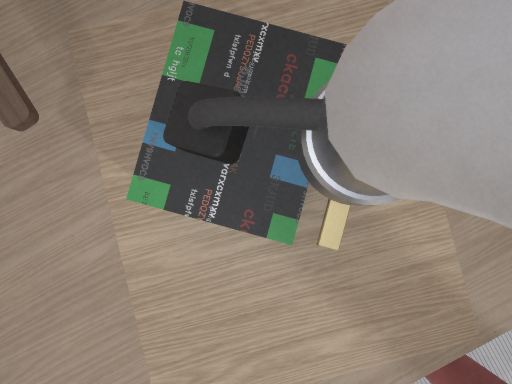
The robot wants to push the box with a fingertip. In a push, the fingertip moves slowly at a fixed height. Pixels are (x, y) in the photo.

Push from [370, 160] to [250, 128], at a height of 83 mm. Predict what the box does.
It slides along with almost no turn.
